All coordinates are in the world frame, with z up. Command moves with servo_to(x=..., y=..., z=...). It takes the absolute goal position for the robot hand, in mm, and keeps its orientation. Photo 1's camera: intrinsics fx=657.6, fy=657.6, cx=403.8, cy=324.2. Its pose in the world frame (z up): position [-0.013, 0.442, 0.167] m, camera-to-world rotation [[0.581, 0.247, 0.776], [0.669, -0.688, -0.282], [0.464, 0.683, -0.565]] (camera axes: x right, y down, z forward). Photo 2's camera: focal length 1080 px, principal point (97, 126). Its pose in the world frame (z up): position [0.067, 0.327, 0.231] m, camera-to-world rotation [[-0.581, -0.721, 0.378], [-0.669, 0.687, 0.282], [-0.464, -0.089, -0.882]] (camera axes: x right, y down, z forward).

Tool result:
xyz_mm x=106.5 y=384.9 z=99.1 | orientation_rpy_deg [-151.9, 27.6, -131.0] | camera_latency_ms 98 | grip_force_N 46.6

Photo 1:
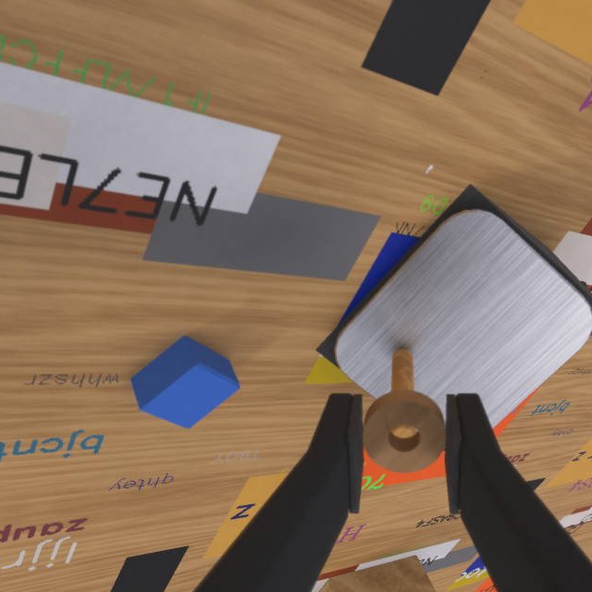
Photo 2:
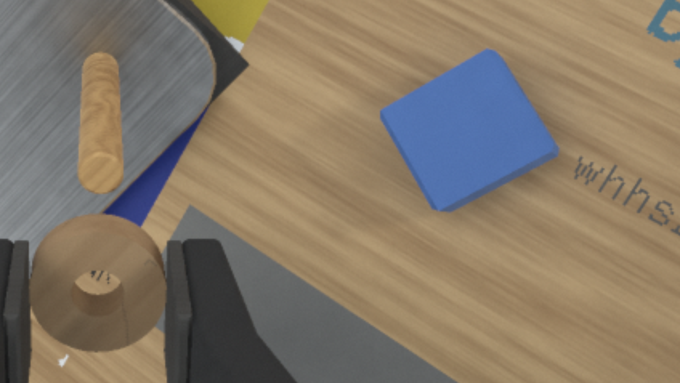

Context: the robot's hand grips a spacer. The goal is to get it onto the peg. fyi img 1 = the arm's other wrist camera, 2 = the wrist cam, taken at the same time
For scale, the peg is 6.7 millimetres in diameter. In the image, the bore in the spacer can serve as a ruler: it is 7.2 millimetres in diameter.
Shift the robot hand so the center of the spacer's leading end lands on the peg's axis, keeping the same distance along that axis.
servo_to(x=111.6, y=377.1, z=103.1)

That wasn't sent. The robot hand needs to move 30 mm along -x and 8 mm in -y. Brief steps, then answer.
Now at x=106.5 y=384.9 z=99.1
Move by x=-30.0 y=-8.0 z=0.0
x: 106.5 - 30.0 = 76.5
y: 384.9 - 8.0 = 376.9
z: 99.1 + 0.0 = 99.1
=> servo_to(x=76.5, y=376.9, z=99.1)
